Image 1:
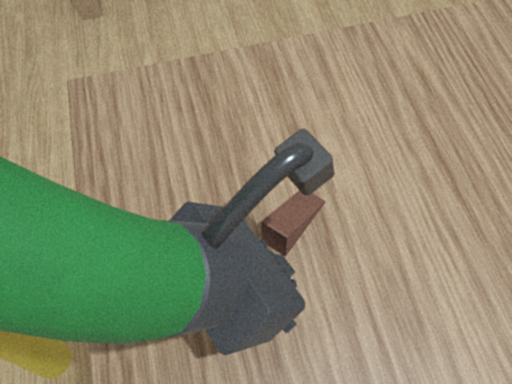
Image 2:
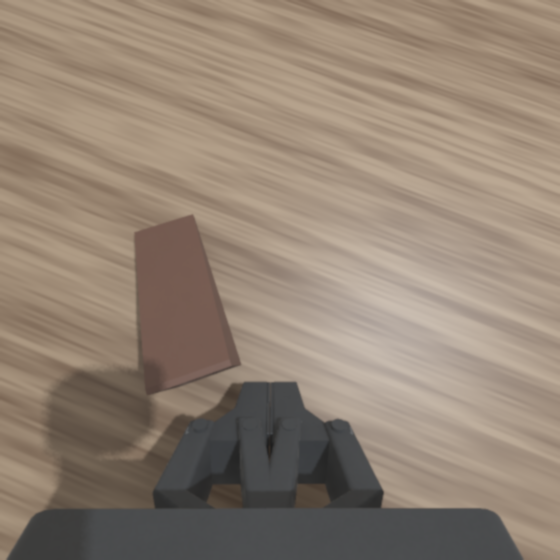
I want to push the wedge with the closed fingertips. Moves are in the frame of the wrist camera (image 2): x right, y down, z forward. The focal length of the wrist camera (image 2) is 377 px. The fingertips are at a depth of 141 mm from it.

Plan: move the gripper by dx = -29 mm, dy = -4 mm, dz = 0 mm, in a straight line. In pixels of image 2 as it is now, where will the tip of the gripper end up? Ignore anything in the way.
(192, 391)

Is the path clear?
No.

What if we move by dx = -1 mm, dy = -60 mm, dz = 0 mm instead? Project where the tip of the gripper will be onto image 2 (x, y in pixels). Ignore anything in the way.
(268, 241)

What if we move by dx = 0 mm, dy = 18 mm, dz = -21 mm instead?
(268, 480)

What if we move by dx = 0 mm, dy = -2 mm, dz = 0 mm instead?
(271, 395)

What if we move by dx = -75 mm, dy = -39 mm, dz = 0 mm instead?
(69, 296)

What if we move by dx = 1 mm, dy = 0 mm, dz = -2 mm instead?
(271, 403)

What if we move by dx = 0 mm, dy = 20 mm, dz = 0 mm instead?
(270, 456)
